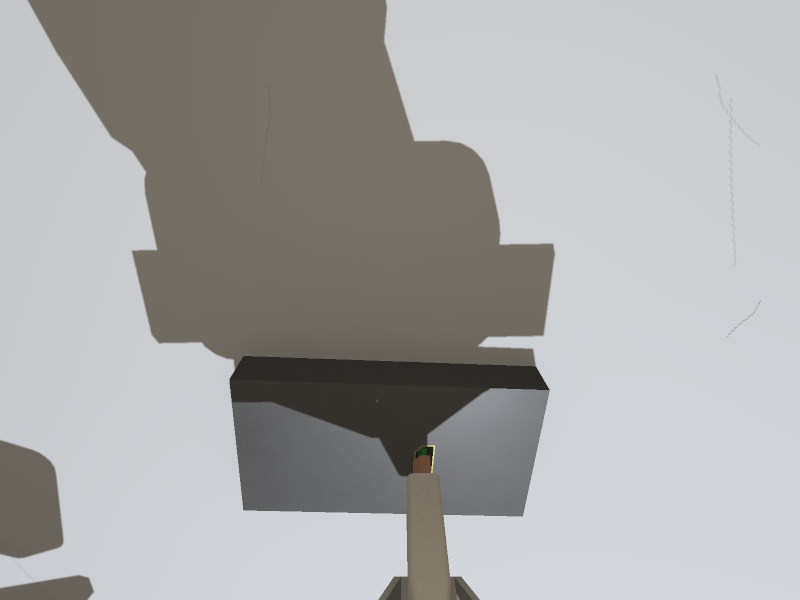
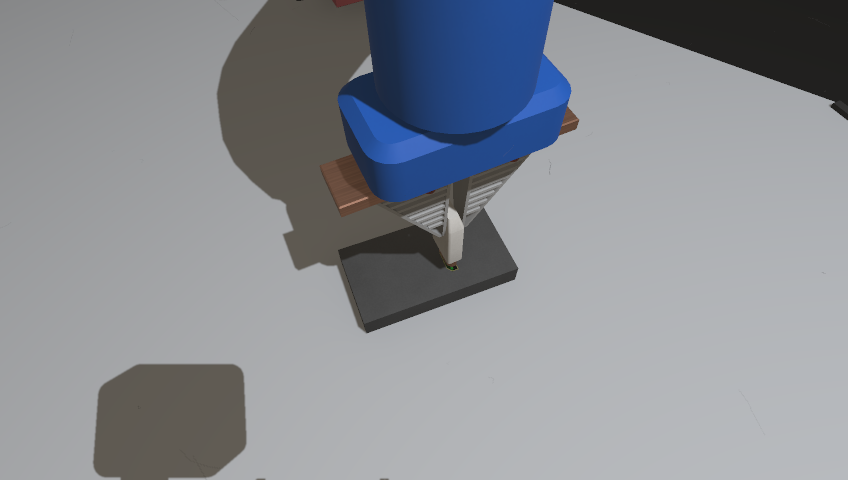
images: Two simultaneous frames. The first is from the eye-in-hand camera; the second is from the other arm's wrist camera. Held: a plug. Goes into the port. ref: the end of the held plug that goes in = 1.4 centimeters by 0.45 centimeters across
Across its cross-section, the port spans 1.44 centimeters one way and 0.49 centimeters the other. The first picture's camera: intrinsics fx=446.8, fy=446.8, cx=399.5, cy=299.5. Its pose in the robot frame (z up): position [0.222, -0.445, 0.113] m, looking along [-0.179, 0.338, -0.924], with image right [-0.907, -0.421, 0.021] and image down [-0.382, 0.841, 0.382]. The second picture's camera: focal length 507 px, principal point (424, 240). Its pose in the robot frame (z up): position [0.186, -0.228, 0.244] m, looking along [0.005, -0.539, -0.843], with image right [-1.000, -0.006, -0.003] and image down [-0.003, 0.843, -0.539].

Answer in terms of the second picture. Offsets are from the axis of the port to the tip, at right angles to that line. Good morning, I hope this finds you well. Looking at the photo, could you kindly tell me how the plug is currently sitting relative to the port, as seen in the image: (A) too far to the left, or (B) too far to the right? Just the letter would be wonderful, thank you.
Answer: A
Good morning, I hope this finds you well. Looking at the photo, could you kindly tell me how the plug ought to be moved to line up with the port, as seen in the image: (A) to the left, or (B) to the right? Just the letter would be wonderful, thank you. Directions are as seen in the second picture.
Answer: B
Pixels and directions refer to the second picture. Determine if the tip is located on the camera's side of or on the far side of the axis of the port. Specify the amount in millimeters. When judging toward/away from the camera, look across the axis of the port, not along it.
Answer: Camera's side, 0.3 mm
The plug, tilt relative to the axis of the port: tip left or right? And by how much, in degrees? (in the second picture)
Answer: Right, 1°
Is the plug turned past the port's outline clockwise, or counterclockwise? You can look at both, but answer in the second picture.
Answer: counterclockwise
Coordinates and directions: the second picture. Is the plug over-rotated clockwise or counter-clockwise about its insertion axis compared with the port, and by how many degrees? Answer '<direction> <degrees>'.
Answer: counter-clockwise 3
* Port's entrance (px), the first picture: (423, 466)
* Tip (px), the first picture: (421, 474)
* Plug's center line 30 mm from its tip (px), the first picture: (426, 576)
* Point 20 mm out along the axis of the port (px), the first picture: (428, 525)
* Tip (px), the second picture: (446, 256)
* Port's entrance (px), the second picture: (448, 259)
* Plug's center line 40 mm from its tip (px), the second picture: (448, 212)
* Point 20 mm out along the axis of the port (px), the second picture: (449, 238)
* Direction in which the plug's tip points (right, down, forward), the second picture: [0.02, 0.53, 0.85]
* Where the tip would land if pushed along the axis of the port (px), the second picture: (446, 259)
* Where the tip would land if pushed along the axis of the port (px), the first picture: (420, 465)
